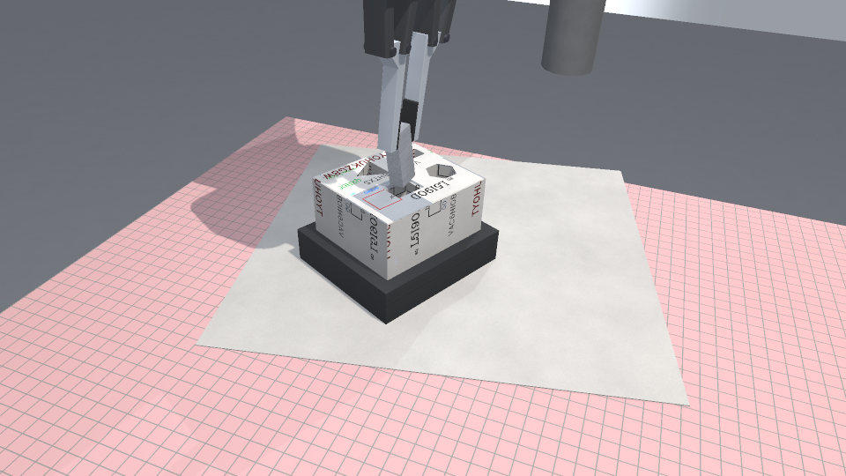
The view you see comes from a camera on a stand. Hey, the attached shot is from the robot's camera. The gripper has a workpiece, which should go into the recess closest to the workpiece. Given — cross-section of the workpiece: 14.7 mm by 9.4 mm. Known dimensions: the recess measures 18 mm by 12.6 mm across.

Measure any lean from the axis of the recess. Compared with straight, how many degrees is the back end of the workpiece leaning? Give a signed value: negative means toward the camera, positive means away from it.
-5°
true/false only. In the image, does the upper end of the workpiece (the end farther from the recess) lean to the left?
true
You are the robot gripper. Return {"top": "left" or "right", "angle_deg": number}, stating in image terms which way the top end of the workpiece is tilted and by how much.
{"top": "left", "angle_deg": 6}
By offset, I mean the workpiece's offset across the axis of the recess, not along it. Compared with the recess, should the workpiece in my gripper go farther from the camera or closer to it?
It should go closer to the camera.
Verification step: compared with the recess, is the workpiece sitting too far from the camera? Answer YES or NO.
YES
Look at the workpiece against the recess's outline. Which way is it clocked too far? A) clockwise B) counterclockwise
B
